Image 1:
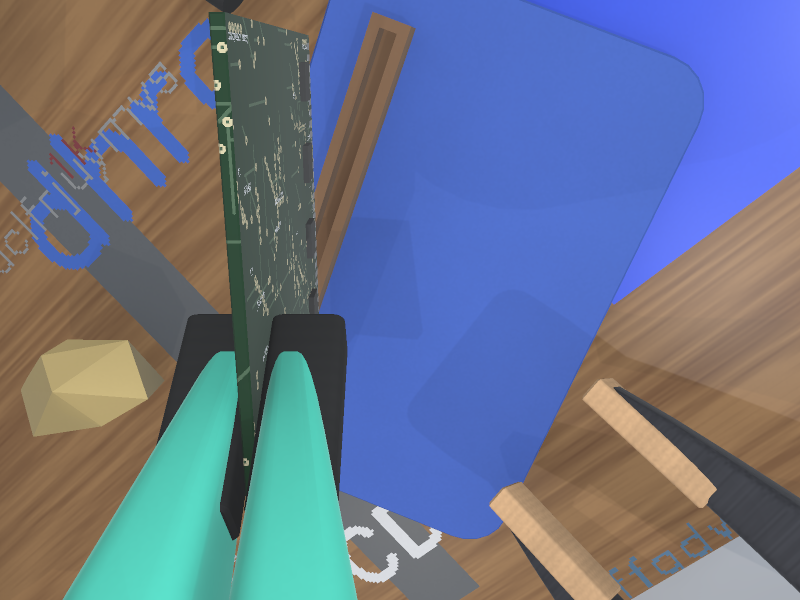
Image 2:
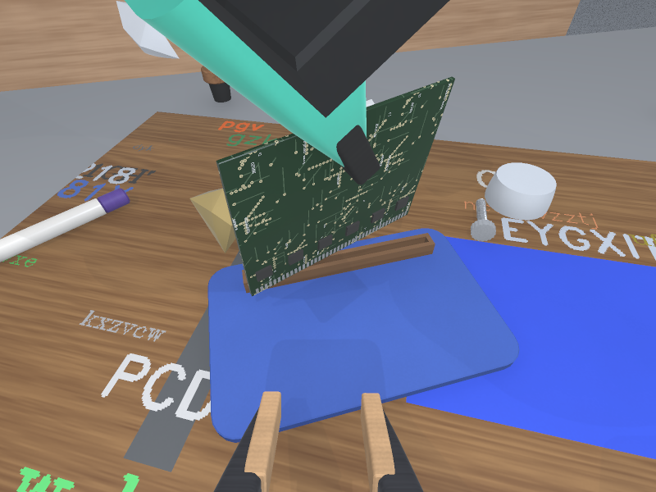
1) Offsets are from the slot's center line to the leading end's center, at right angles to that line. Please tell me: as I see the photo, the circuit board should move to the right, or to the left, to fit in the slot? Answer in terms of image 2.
To the right
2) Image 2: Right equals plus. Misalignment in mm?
-2.3 mm
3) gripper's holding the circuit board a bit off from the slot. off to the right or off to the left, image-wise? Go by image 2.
to the left
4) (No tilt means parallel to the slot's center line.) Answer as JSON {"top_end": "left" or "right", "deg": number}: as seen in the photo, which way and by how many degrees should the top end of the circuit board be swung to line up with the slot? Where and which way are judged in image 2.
{"top_end": "left", "deg": 4}
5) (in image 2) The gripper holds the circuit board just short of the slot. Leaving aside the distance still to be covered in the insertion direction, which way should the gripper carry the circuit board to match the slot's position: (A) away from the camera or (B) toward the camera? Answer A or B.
A
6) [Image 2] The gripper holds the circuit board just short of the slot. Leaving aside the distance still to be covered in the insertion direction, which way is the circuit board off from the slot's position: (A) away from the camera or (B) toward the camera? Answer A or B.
B
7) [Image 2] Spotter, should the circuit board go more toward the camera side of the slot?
No
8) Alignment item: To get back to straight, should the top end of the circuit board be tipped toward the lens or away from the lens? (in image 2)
The top end should be tipped 7° away from the lens.
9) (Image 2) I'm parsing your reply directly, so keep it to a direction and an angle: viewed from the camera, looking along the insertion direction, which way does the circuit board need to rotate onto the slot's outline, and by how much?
clockwise 20°
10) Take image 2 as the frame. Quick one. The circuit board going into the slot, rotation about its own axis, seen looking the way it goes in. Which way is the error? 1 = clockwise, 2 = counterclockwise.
2
